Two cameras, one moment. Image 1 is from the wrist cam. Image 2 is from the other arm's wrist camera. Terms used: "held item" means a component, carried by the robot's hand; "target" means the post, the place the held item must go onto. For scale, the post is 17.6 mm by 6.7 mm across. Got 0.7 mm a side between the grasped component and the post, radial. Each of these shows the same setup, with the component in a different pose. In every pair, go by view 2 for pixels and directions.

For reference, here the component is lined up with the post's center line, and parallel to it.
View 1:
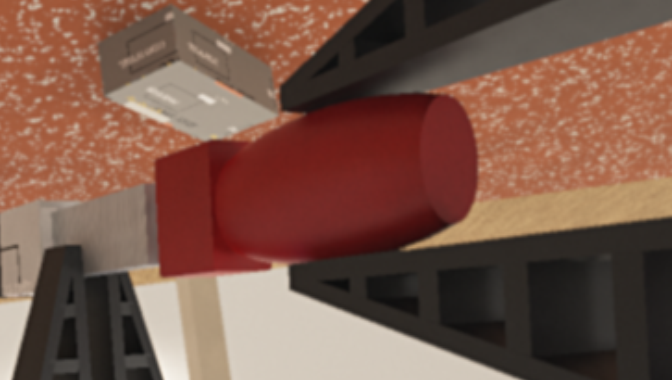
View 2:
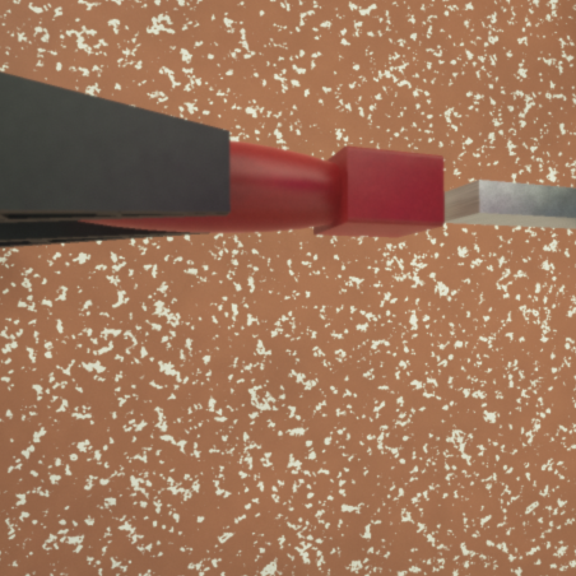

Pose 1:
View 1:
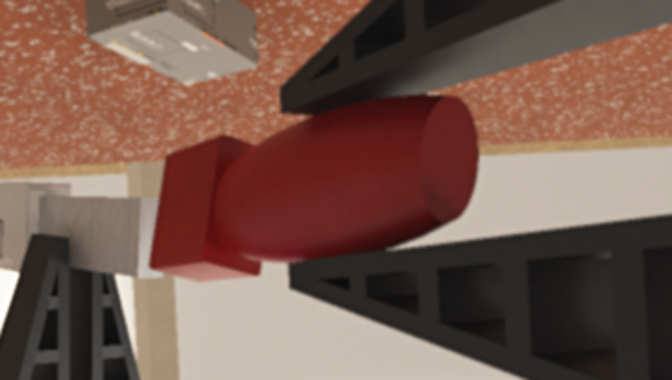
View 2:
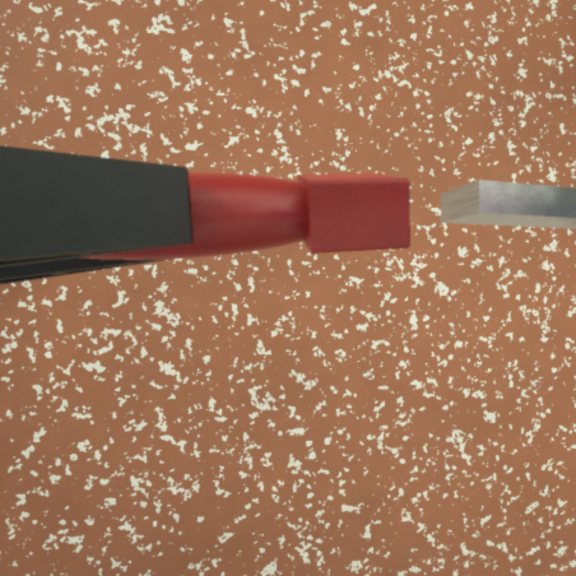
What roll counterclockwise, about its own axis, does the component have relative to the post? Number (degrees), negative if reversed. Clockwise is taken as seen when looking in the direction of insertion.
-14

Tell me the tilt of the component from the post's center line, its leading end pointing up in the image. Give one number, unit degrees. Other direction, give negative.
5

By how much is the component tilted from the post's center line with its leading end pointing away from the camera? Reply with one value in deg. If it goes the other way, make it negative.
-8

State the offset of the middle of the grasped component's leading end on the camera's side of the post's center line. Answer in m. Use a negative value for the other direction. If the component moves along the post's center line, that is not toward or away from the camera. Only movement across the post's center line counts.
-0.0044

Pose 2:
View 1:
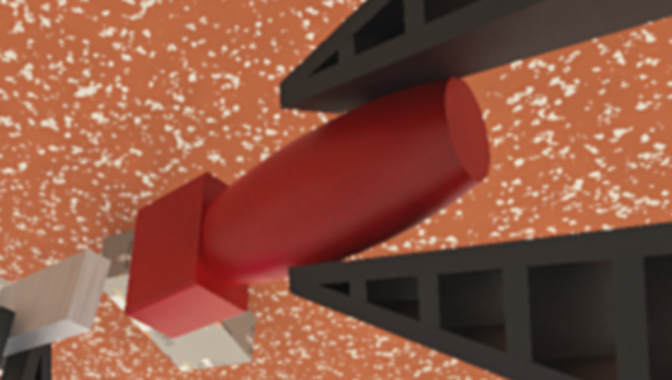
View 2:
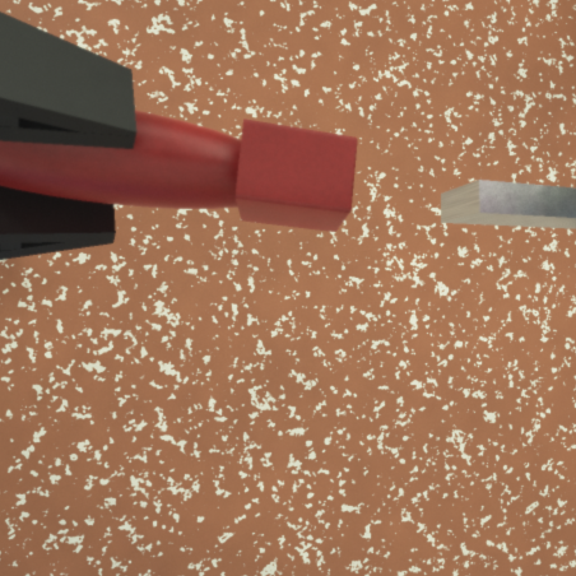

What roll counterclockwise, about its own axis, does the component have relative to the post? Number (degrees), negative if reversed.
2

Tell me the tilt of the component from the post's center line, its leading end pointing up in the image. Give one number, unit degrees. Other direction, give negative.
-4

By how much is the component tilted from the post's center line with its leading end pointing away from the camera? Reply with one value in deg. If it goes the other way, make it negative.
-11

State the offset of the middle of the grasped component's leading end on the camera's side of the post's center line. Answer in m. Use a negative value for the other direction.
0.0013

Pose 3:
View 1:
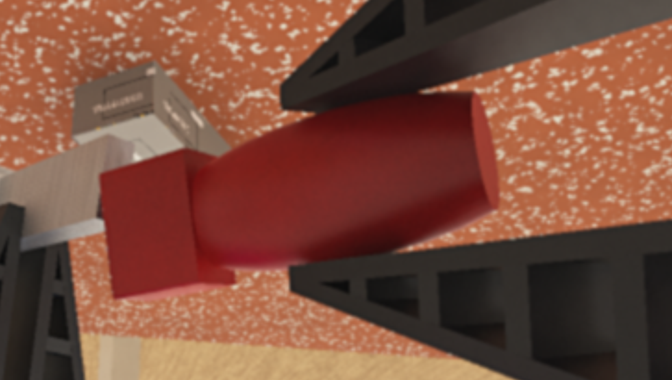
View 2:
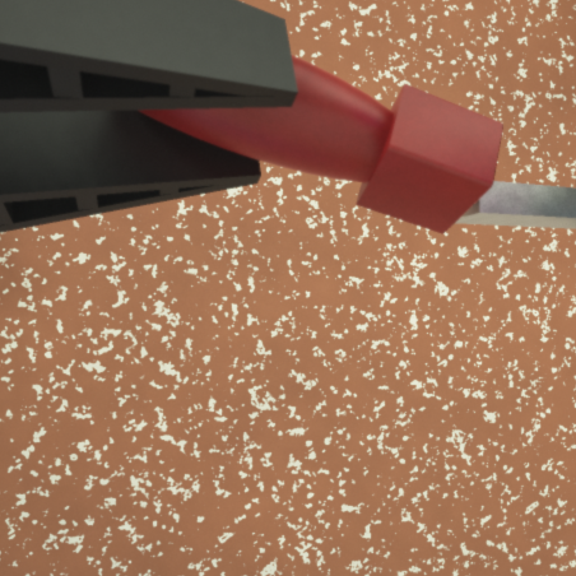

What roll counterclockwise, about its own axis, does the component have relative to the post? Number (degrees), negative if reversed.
14

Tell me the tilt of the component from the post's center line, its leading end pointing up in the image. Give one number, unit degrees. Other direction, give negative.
-15

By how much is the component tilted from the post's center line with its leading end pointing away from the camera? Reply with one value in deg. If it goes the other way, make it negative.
-12

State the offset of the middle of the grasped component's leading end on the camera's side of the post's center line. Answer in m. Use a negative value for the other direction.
0.0114

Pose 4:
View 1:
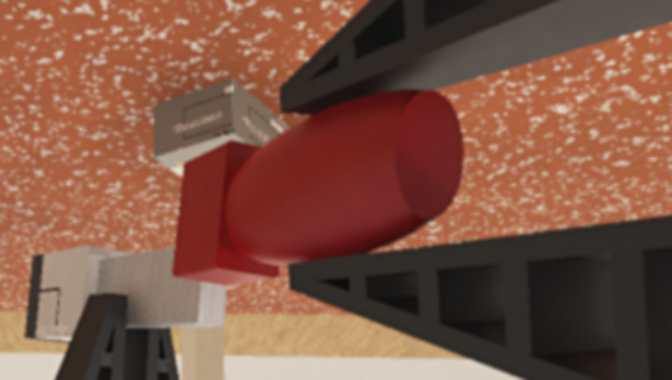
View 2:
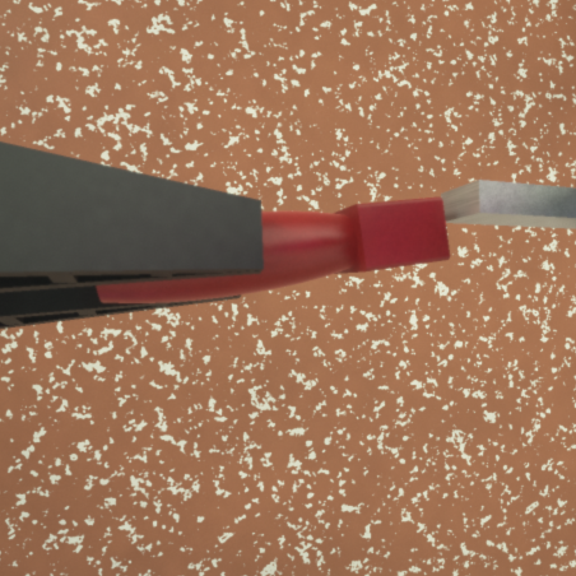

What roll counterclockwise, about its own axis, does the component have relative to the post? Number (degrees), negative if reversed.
-1

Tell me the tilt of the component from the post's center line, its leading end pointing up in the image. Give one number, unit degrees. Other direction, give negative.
8

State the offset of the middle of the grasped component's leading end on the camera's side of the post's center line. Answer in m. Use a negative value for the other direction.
-0.0108

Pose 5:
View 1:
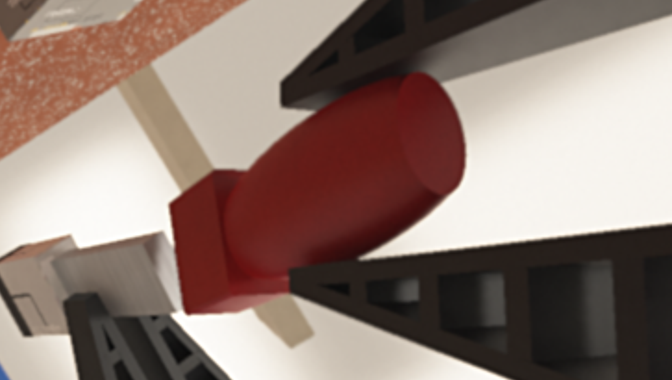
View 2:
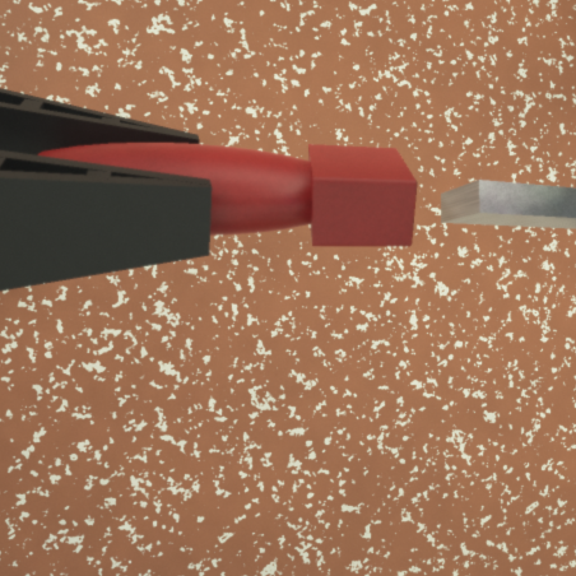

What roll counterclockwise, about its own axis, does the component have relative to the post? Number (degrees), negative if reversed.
-28

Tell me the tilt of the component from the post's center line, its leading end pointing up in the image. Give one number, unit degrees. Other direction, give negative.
2

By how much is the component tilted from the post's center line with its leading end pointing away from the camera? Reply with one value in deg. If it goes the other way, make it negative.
-12

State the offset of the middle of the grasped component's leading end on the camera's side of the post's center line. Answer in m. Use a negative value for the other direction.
-0.0018
